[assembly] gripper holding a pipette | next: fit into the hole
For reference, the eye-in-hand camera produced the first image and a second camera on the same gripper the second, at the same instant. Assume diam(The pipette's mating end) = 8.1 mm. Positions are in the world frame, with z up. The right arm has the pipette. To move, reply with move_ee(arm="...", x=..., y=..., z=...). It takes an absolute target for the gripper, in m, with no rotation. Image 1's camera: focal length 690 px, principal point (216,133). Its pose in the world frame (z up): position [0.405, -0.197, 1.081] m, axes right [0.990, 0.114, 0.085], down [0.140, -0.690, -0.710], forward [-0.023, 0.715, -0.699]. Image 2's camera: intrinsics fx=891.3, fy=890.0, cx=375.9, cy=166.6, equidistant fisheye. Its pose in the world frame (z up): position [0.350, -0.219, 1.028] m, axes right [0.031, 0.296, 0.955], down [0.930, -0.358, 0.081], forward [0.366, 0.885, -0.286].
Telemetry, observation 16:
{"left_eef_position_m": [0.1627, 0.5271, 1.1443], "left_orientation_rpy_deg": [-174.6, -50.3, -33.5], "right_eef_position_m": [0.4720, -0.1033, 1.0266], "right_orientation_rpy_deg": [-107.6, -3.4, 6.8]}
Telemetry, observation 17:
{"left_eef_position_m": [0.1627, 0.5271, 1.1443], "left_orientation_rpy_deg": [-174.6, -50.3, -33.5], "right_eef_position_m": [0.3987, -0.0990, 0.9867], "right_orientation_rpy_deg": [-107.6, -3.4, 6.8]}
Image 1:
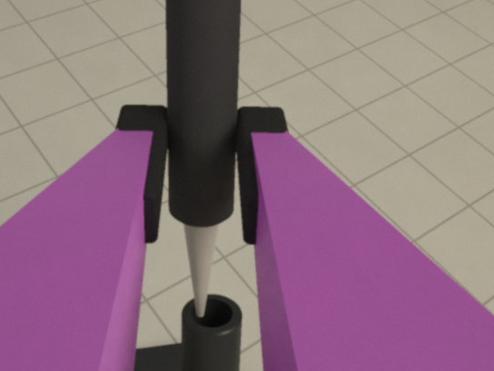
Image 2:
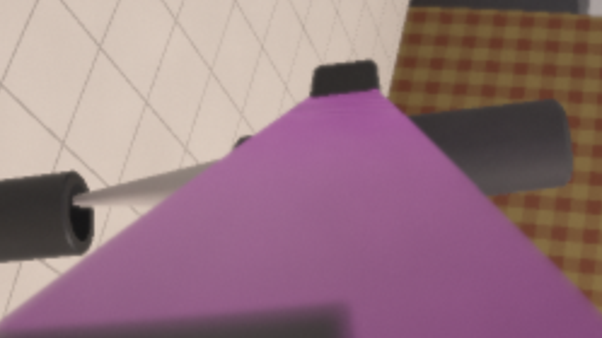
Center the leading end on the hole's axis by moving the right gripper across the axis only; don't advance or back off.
move_ee(arm="right", x=0.4012, y=-0.0980, z=0.9866)
